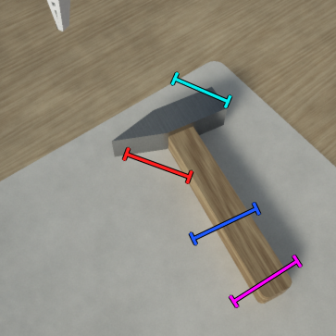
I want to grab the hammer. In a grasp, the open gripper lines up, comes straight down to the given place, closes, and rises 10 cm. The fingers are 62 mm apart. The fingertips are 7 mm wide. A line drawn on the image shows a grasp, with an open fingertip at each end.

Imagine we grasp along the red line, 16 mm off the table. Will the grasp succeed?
No
